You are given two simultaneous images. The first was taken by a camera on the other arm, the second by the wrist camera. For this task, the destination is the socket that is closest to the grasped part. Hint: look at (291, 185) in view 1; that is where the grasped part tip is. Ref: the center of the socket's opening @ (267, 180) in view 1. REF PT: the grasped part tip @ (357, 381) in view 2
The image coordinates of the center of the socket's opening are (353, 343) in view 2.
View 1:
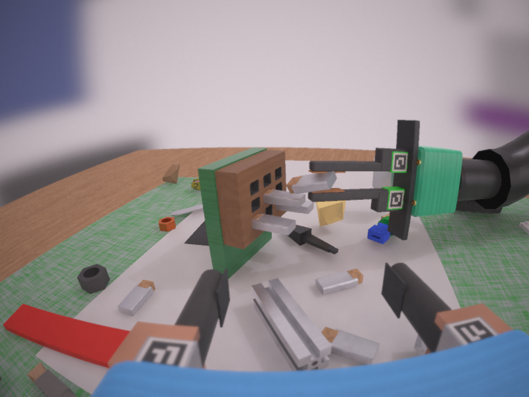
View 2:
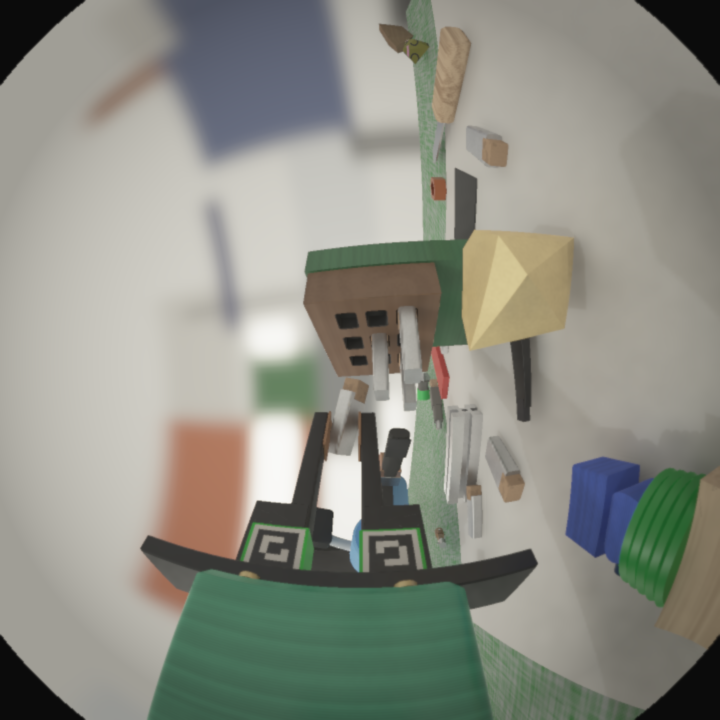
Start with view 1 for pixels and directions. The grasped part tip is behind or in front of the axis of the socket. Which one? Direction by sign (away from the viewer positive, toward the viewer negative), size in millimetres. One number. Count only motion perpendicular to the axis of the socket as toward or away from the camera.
0
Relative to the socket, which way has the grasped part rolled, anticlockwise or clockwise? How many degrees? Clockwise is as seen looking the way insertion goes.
18° anticlockwise
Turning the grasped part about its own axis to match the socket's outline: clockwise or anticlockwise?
Clockwise
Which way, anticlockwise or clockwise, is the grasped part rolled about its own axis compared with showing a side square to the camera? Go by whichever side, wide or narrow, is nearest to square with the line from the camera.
Anticlockwise
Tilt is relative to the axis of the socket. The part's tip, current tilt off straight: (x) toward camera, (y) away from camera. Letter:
y
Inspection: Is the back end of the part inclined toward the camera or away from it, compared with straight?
The back end is inclined 16° toward the camera.
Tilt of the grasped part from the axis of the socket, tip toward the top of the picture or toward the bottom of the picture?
Down
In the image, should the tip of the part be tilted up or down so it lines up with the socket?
up
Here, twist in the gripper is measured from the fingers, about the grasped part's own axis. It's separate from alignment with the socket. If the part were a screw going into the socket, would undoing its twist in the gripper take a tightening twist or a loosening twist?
It would take a tightening twist of 28 degrees.
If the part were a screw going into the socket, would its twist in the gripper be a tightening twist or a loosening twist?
It would be a loosening twist of 28 degrees.
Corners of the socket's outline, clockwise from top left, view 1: (263, 176), (270, 172), (271, 183), (264, 187)
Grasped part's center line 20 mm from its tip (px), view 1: (312, 182)
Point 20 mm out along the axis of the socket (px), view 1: (290, 182)
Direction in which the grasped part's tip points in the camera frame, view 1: [-0.72, 0.07, 0.69]
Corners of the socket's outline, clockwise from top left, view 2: (342, 337), (361, 336), (364, 348), (347, 349)
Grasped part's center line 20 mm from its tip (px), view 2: (347, 421)
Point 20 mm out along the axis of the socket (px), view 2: (353, 378)
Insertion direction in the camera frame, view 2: [0.00, -0.88, 0.47]
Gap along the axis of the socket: 22 mm
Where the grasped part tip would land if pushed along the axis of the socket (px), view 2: (357, 343)
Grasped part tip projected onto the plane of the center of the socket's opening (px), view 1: (267, 182)
